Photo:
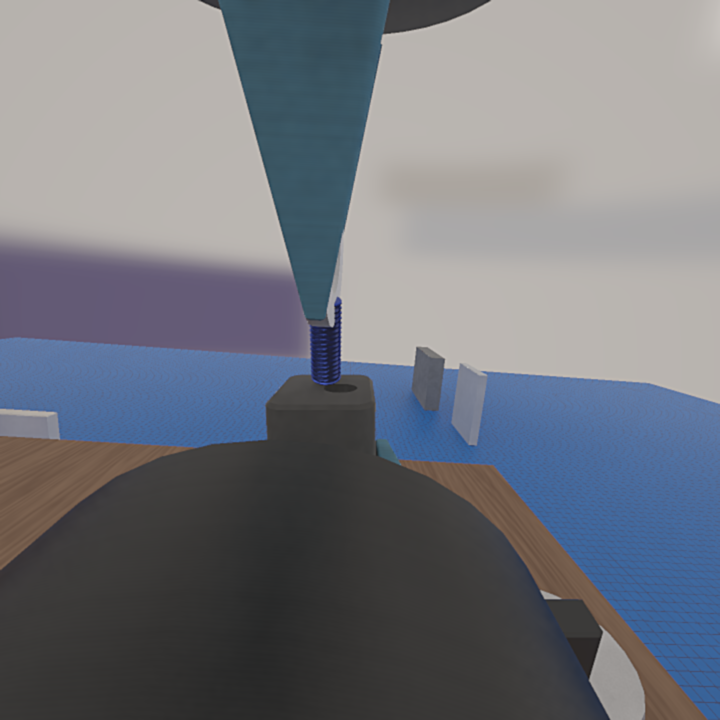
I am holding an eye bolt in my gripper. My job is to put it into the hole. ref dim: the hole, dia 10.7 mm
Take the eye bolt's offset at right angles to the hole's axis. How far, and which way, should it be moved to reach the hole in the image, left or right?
4.7 mm right
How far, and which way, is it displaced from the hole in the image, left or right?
4.7 mm left
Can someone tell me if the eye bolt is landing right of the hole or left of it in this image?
It's landing left of it.
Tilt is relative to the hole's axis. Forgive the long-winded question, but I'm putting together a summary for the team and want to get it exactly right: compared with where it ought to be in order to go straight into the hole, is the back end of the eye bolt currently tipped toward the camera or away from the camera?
Toward
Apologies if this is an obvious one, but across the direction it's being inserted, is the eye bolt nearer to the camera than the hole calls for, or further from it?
further
